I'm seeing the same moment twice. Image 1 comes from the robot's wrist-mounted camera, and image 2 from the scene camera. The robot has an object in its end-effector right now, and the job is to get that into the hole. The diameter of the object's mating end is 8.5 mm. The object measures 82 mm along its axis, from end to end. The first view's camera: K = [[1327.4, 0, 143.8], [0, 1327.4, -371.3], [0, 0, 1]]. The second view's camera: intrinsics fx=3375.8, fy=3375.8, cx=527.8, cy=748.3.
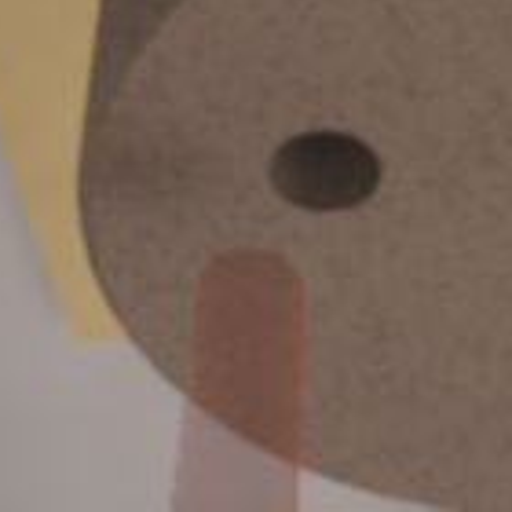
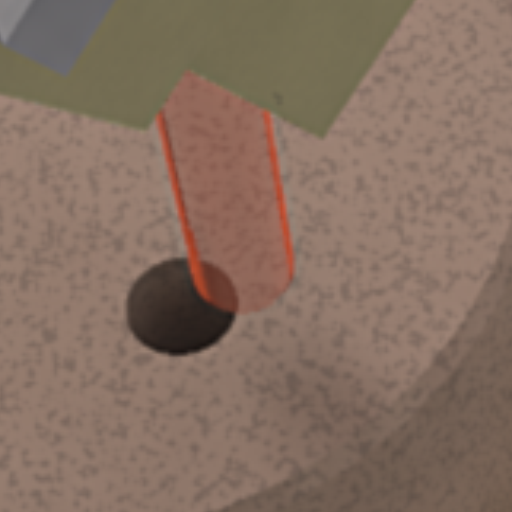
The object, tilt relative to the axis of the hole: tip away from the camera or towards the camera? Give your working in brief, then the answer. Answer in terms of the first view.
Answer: If it were straight, the object would be seen about 52° from end-on
It's seen about 50° from end-on
Its rear end leans 52 - 50 = 2° towards the camera, so its tip points away from the camera
=> Away
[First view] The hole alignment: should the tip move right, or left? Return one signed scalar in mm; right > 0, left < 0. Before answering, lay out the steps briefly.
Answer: Tip at (252,281), hole at (324,172)
Gap along the axis ≈ 8.6 mm
Pushed straight in, it lands at (251,193)
Its miss has a component of 73.6 px left
Scale that way ≈ 11.76 px/mm
Offset = 73.6 / 11.76 = 6.3 mm
=> 6.3
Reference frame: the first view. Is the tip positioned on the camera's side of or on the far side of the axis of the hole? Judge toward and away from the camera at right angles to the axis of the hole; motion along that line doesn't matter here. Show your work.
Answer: The first view: tip at (252,281), hole at (324,172)
The second view: tip at (244,270), hole at (181,306)
Let g be the gap along the axis, d the offset away from the first view's camera, and s the offset to the right in the first view
s ≈ -6.3 mm
In the first view it looks 7.9 mm out along the axis: 0.75 g + 0.66 d + 0.02 s = 7.9
In the second view it looks 5.7 mm across the axis (right is positive): 0.81 d - 0.59 s = 5.7
Solving: g = 8.5 mm, d = 2.4 mm
=> Far side
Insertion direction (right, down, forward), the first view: [0.06, -0.44, 0.89]
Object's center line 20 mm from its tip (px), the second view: (220,152)
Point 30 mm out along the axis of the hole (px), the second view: (126,105)
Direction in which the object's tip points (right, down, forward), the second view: [0.01, 0.32, 0.95]
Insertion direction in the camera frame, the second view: [0.05, 0.39, 0.92]
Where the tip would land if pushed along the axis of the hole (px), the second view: (256,323)
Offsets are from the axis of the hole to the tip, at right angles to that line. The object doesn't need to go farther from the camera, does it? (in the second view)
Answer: Yes, it does.
